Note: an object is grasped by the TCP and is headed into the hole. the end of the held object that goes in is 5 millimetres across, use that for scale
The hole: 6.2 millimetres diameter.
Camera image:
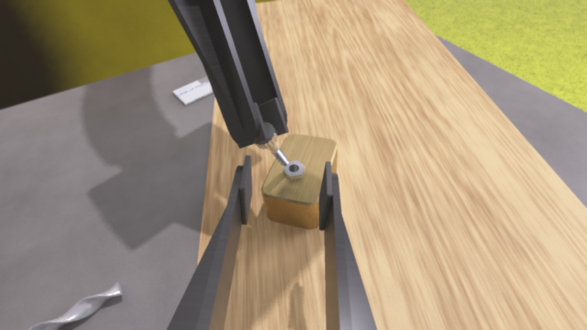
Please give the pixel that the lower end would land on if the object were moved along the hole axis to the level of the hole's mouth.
(285, 169)

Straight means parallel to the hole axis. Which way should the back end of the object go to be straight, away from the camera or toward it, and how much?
Away from the camera, 21 degrees.

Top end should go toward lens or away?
away

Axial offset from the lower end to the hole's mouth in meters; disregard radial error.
0.0060 m

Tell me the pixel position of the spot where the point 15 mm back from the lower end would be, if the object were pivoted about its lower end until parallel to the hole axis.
(282, 142)

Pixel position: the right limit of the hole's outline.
(299, 167)

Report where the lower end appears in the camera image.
(284, 162)

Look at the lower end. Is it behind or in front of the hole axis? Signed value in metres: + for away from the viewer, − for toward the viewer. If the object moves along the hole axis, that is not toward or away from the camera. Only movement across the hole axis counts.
-0.0003

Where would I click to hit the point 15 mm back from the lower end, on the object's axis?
(276, 151)

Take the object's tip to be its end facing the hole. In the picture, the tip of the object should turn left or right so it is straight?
left

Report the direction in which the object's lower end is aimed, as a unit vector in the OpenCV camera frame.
[0.26, 0.34, 0.90]

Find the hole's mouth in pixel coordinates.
(293, 168)

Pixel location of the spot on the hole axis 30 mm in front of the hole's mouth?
(289, 127)

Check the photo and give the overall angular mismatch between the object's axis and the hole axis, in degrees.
24

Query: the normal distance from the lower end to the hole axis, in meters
0.0047
